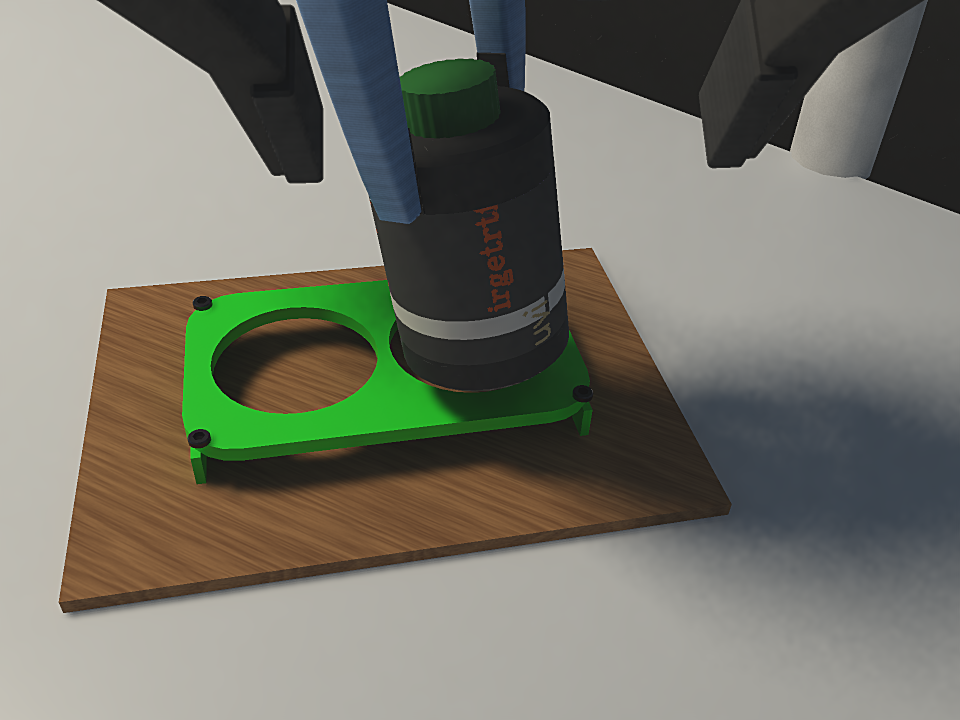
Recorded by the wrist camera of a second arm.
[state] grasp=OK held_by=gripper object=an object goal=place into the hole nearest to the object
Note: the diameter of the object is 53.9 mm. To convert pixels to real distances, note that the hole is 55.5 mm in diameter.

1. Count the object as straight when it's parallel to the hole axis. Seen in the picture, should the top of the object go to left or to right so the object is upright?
right

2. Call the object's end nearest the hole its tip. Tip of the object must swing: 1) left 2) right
1

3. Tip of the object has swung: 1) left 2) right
2

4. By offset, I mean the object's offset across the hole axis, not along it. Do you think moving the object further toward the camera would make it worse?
Yes

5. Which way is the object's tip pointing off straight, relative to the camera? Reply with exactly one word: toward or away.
toward

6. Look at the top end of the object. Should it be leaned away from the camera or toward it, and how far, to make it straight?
Toward the camera, 4 degrees

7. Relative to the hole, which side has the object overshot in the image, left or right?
Right

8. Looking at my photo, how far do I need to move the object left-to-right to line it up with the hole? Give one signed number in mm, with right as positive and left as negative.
-6.2 mm

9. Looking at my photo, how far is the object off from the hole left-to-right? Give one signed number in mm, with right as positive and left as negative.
+6.2 mm
